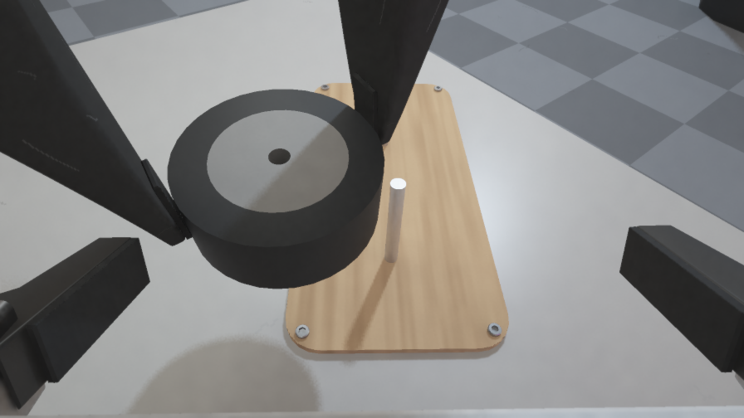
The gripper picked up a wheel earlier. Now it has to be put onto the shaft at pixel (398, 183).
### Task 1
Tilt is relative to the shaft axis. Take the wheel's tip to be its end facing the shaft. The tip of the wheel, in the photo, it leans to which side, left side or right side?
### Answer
left
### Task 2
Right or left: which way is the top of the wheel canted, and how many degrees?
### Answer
Right, 2 degrees
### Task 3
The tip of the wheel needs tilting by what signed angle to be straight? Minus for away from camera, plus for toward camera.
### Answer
+6°
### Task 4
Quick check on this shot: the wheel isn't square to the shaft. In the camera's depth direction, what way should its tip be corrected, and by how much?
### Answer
Toward the camera, 6°
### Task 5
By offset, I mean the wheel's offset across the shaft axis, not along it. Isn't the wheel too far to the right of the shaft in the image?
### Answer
No
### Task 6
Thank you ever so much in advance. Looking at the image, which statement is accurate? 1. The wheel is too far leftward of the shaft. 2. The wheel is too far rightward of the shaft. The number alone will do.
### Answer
1
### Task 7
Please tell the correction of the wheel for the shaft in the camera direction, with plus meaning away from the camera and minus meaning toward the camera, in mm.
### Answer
+10.3 mm
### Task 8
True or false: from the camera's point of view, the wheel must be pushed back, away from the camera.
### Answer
True
